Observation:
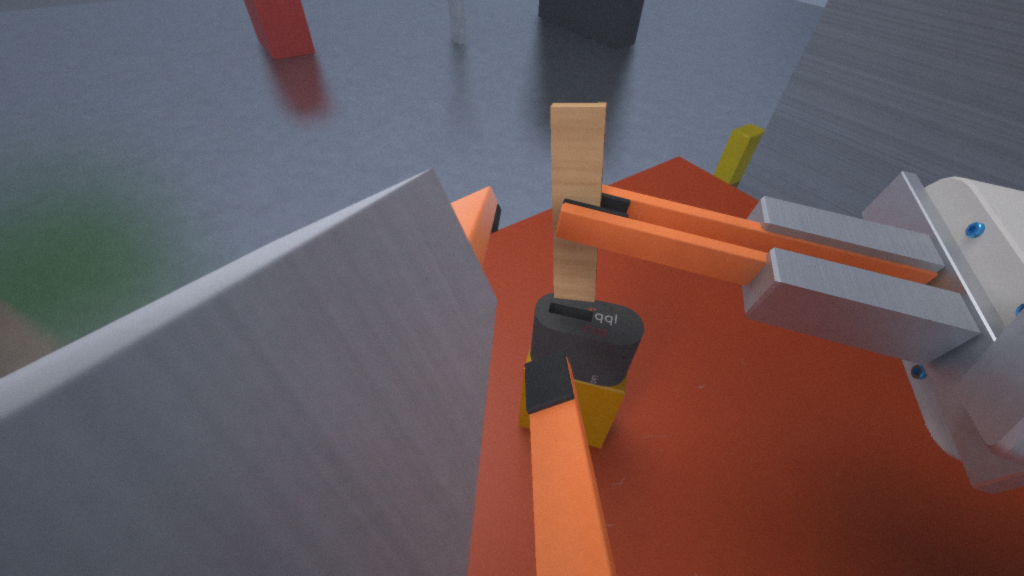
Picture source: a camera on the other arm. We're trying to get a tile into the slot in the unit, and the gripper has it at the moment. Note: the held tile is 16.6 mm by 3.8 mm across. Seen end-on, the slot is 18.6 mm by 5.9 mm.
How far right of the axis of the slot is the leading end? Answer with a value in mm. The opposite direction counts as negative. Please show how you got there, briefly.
Leading end at (574, 297), slot at (570, 311)
Gap along the axis ≈ 8.8 mm
Pushed straight in, it lands at (571, 311)
Its miss has a component of 0.7 px right
Scale that way ≈ 2.36 px/mm
Offset = 0.7 / 2.36 = 0.3 mm
Final answer: 0.3

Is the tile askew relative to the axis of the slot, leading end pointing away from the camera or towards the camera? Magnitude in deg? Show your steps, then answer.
Leading end at (574, 297)
50 mm back along its center line: (576, 185)
If it were straight, that would be at (595, 195)
The difference has a component of 8.9 px away from the camera
At about 1.67 px/mm, that's 8.9 / 1.67 = 5.3 mm
Its tail end leans asin(5.3 / 50) = 6° that way, so its leading end points towards the camera
Final answer: 6° towards

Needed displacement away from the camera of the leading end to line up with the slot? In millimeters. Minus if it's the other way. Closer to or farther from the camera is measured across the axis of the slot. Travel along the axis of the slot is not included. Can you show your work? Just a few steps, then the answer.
Leading end at (574, 297), slot at (570, 311)
Gap along the axis ≈ 8.8 mm
Pushed straight in, it lands at (571, 311)
Its miss has a component of 1.0 px away from the camera
Scale that way ≈ 1.75 px/mm
Offset = 1.0 / 1.75 = 0.6 mm
Final answer: -0.6
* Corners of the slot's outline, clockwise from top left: (550, 302), (593, 311), (591, 321), (548, 312)
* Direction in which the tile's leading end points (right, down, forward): [0.08, 0.78, 0.62]
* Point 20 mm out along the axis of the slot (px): (577, 279)
